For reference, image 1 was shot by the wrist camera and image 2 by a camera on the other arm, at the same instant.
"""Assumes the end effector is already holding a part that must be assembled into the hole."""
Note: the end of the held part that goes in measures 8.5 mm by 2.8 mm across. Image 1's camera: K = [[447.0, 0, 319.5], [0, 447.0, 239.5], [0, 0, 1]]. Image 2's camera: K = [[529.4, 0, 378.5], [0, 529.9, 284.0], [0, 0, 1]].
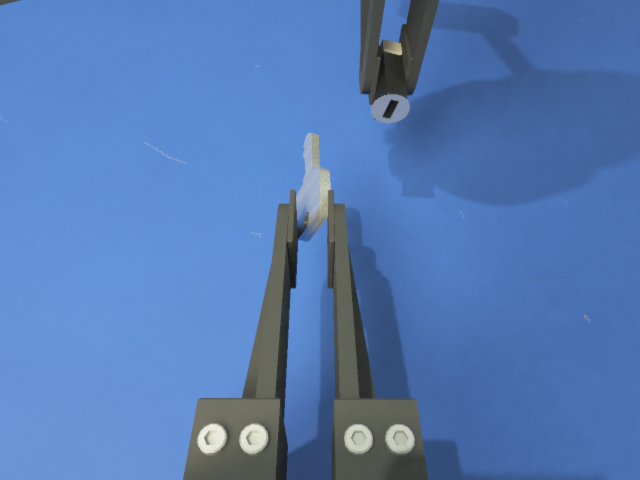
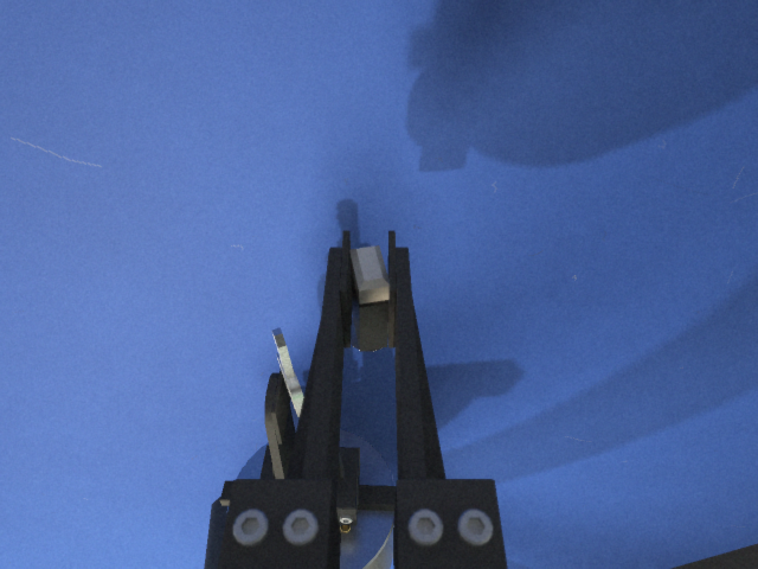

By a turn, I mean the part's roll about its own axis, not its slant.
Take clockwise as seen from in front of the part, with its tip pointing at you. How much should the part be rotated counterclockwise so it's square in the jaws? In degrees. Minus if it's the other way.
-25.4
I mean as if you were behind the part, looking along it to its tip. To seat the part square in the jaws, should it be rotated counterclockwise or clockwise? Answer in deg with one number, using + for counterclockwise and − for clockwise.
25.4
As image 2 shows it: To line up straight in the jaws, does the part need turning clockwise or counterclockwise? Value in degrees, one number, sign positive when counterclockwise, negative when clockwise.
-25.4
